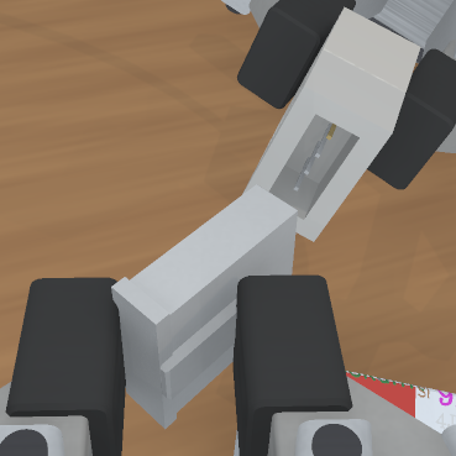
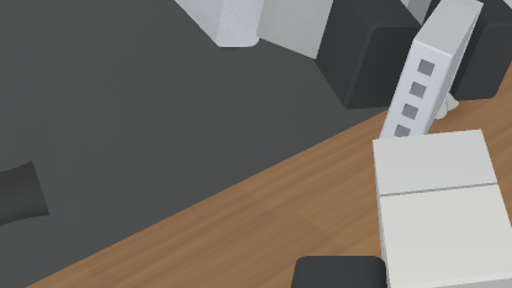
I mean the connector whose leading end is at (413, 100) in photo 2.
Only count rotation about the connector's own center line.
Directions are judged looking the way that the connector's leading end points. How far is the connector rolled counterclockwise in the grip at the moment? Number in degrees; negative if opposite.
2
